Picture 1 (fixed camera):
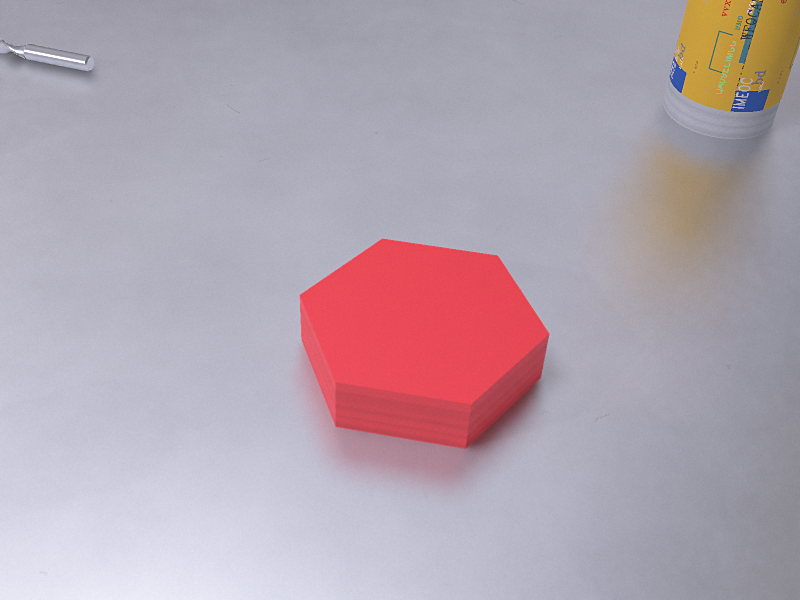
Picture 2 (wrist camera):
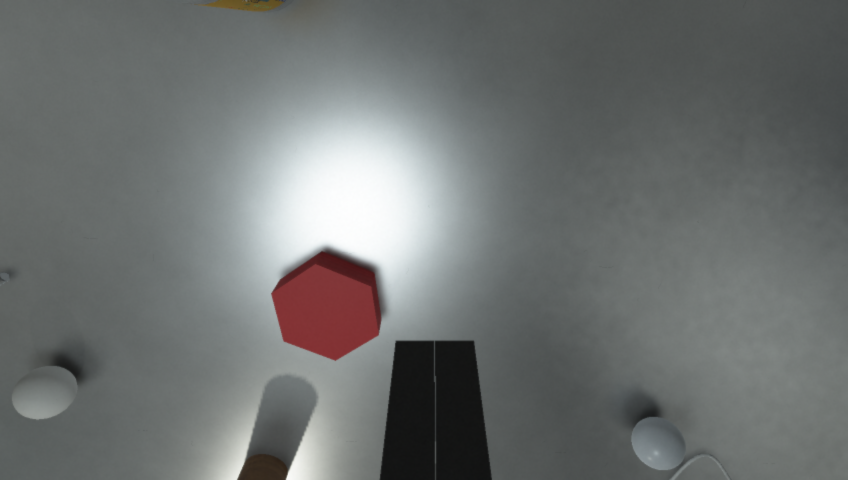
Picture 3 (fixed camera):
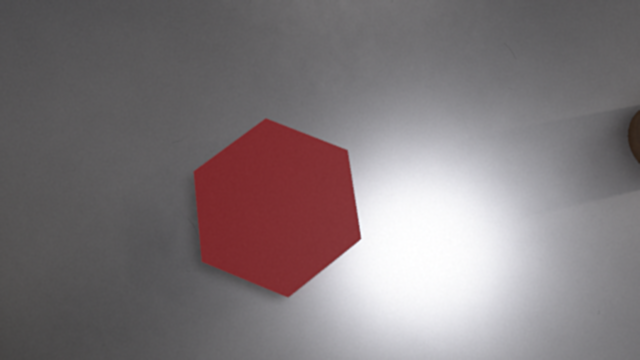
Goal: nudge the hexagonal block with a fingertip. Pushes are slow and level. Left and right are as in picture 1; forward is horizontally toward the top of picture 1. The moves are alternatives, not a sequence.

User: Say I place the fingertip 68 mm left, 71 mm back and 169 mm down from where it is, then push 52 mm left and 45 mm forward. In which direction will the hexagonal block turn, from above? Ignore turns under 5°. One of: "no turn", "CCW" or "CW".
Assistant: CW

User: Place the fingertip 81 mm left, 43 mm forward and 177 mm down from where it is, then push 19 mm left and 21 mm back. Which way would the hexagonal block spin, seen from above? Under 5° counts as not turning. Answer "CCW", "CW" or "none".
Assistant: none

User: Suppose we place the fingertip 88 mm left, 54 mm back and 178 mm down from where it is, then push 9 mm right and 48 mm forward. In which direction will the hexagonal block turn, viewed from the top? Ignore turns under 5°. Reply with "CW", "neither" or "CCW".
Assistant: CCW

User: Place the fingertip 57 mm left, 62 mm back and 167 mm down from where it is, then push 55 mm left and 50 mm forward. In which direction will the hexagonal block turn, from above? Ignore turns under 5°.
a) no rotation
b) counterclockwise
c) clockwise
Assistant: a
